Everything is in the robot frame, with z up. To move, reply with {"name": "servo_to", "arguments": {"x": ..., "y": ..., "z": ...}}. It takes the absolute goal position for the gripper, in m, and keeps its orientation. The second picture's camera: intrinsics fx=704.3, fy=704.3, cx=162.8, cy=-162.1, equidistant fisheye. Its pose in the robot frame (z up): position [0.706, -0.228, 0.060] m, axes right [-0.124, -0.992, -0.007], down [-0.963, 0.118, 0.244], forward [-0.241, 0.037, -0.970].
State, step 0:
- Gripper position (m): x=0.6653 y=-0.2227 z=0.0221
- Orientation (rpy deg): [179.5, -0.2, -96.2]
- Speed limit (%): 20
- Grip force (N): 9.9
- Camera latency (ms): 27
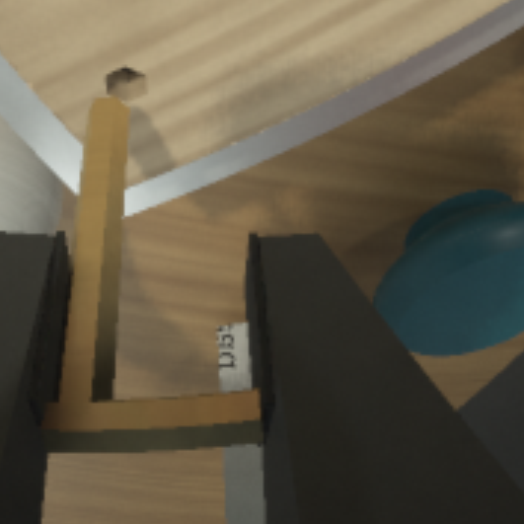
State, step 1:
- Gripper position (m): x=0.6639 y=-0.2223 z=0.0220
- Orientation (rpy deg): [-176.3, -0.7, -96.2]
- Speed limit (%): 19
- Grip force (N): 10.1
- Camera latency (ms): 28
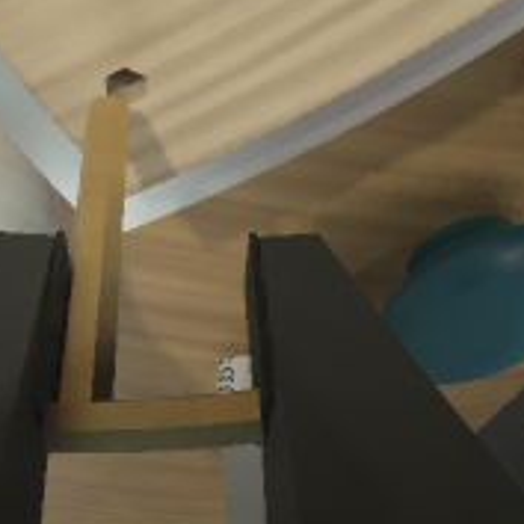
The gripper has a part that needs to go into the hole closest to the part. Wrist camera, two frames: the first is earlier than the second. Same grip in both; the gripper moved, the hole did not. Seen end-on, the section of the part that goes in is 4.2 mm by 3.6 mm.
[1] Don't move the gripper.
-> {"name": "servo_to", "arguments": {"x": 0.6639, "y": -0.2223, "z": 0.0220}}
